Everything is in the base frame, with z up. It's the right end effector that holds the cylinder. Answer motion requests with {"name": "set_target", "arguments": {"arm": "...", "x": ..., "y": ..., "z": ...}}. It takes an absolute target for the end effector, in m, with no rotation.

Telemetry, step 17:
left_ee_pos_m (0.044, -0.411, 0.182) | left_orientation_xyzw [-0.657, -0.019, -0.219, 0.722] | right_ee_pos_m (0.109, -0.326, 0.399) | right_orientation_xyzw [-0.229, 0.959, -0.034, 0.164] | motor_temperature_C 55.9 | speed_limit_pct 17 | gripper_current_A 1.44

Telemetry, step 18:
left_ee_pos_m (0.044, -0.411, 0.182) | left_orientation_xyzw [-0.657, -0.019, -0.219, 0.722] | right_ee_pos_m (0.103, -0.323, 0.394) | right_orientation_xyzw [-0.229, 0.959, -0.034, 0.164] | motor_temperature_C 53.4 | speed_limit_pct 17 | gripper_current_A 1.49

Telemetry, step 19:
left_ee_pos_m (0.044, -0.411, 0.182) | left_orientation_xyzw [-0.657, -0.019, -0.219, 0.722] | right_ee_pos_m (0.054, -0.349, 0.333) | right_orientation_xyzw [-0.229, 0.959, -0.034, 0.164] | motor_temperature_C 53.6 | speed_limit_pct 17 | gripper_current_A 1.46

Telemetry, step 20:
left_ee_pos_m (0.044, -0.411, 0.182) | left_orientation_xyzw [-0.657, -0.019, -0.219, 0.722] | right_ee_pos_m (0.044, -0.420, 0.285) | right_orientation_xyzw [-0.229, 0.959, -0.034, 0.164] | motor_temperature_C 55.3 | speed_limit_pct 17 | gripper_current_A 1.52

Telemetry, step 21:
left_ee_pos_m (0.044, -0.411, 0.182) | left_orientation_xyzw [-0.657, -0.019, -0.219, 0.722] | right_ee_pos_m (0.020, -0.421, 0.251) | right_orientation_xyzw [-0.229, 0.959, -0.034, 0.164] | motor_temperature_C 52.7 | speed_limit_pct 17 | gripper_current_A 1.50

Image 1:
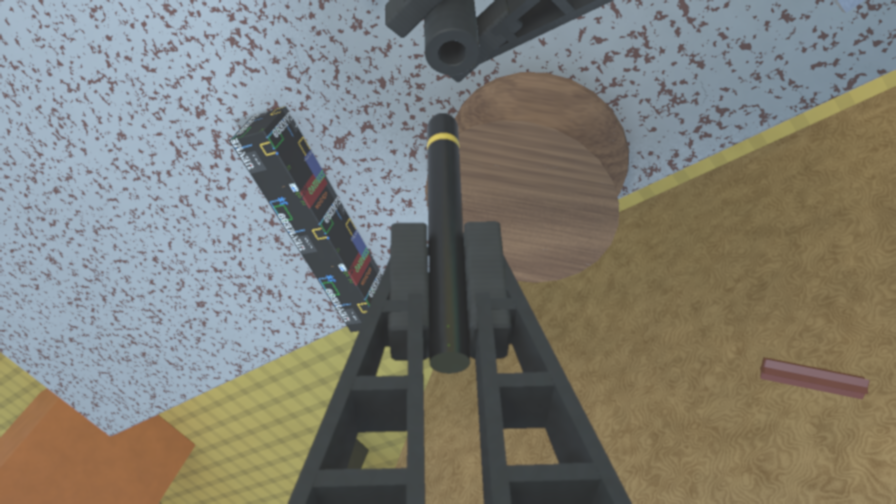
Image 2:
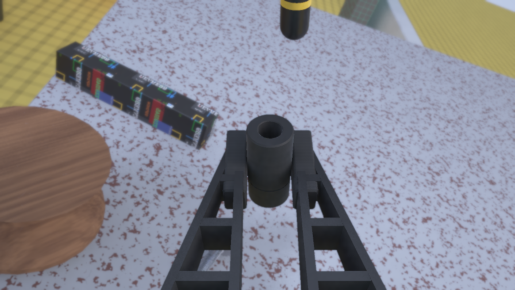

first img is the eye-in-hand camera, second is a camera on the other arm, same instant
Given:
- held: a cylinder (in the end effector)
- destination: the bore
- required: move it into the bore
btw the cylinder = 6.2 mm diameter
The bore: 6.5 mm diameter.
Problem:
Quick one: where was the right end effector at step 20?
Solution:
(0.044, -0.420, 0.285)
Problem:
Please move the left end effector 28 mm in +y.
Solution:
{"name": "set_target", "arguments": {"arm": "left", "x": 0.044, "y": -0.383, "z": 0.182}}
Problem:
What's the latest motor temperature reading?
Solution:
52.7 C
